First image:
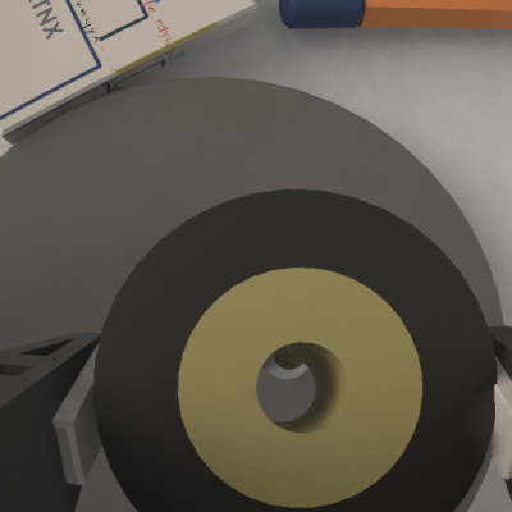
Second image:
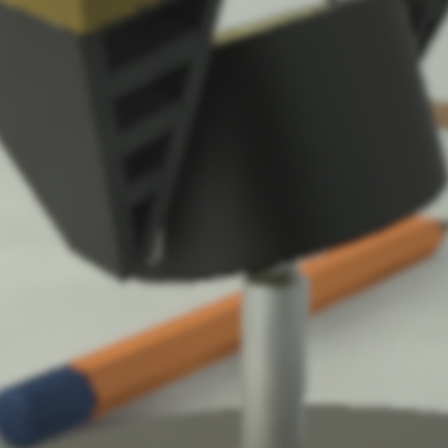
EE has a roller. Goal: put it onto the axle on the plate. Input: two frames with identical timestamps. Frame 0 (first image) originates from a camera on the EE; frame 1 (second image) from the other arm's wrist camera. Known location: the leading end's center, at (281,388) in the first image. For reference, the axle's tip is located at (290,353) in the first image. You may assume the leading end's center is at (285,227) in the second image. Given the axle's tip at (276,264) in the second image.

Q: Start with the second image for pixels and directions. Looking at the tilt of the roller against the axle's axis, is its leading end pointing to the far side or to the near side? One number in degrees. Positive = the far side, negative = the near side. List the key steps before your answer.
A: If it were straight, the roller would be seen about 76° from end-on
It's seen about 79° from end-on
Its rear end leans 79 - 76 = 3° to the far side, so its leading end points to the near side
=> -3
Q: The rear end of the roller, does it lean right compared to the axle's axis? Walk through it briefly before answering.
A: Leading end at (285,227)
10 mm back along its center line: (256,126)
If it were straight, that would be at (285,122)
The difference has a component of 28.3 px left
At about 10.6 px/mm, that's 28.3 / 10.6 = 2.7 mm
Its rear end leans asin(2.7 / 10) = 16° that way, so its leading end points right
=> no
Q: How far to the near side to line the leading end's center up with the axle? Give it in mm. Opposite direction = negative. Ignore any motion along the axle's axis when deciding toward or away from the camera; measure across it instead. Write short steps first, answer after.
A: The second image: leading end at (285,227), axle at (276,264)
The first image: leading end at (281,388), axle at (290,353)
Let g be the gap along the axis, d the offset away from the second image's camera, and s the offset to the right in the second image
s ≈ 0.9 mm
In the second image it looks 3.5 mm out along the axis: 0.96 g + 0.28 d = 3.5
In the first image it looks 3.6 mm across the axis (down is positive): -0.98 d + 0.22 s = 3.6
Solving: g = 4.7 mm, d = -3.5 mm
=> -3.5
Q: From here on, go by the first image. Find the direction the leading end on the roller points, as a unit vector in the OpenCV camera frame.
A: [-0.10, 0.37, 0.92]
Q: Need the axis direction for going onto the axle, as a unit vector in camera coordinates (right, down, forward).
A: [-0.24, 0.14, 0.96]
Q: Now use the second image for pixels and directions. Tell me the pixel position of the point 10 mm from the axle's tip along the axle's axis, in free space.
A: (275,164)
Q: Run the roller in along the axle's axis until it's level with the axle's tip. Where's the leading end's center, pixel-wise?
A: (285,274)
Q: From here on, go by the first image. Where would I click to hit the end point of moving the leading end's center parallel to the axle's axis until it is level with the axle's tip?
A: (272,379)
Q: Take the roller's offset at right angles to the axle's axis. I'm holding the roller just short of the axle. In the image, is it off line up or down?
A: down
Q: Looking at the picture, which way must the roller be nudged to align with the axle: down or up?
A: Up
